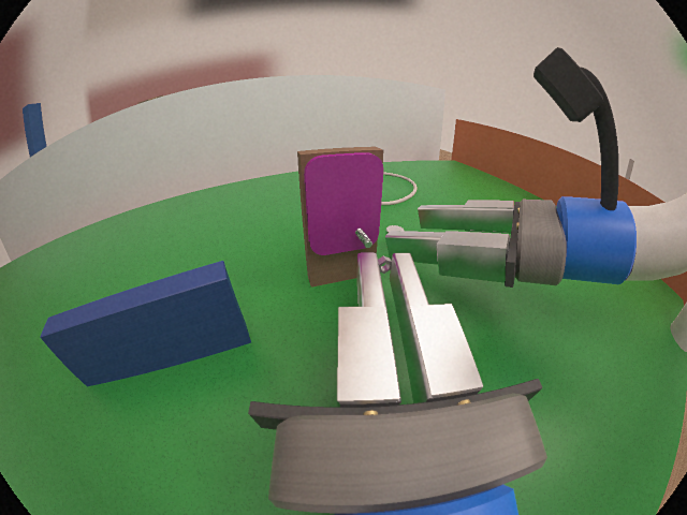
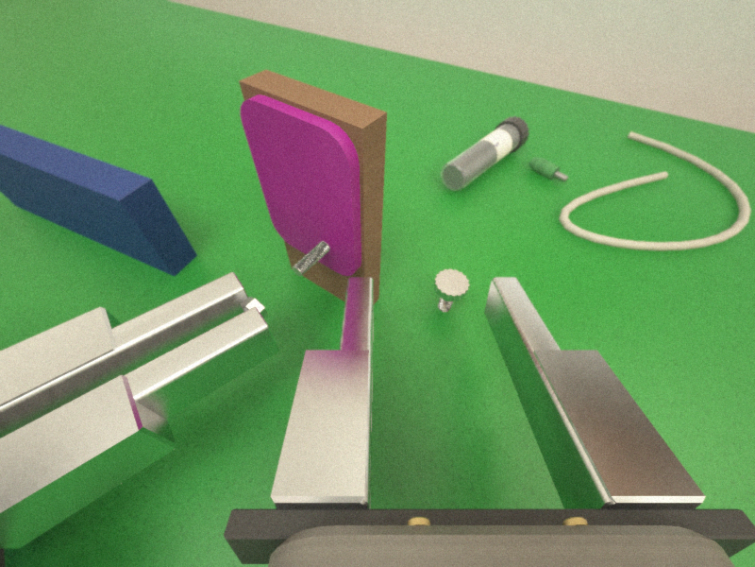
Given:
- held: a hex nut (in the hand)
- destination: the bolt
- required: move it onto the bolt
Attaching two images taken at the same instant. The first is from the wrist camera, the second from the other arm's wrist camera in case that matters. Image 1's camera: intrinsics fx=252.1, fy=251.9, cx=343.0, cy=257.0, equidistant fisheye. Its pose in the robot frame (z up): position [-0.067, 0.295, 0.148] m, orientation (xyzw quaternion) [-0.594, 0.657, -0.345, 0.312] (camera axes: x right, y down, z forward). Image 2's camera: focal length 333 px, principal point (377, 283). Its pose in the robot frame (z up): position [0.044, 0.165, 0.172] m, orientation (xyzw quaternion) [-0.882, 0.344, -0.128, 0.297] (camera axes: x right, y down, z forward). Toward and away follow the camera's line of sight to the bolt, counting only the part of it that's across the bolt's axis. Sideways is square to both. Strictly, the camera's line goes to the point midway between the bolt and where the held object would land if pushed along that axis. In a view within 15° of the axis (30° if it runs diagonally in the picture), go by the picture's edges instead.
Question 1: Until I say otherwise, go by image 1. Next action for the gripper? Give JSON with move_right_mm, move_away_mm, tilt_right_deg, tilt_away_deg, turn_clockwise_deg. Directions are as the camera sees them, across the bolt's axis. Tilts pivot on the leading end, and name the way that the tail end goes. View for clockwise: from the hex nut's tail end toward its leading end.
{"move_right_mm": 0.0, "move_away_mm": 0.0, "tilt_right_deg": 0, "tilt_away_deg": 0, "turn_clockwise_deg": 0}
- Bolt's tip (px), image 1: (368, 244)
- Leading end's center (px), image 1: (382, 262)
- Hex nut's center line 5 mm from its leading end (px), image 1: (385, 266)
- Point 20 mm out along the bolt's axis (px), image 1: (380, 259)
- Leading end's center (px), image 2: (258, 305)
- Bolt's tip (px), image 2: (296, 271)
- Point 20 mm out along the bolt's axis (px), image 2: (264, 300)
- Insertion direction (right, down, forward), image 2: [0.57, -0.64, 0.51]
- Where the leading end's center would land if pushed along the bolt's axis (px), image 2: (296, 271)
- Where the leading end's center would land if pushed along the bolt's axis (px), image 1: (368, 244)
